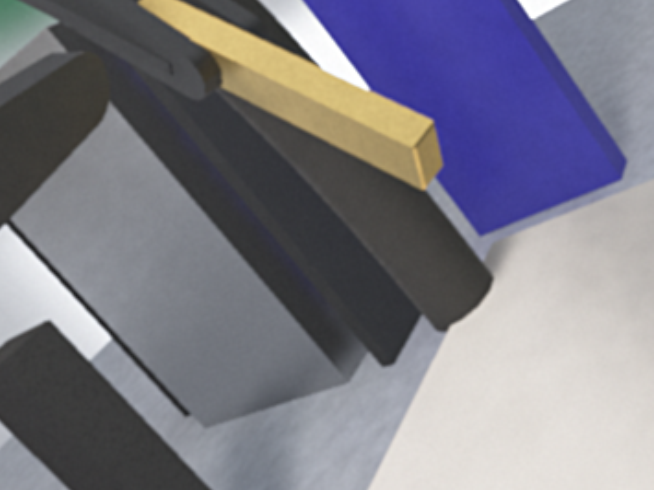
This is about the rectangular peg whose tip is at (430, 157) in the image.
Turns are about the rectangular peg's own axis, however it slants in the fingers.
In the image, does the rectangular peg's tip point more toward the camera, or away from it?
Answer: toward
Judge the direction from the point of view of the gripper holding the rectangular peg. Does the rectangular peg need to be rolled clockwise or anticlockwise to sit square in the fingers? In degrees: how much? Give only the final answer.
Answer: anticlockwise, 14 degrees
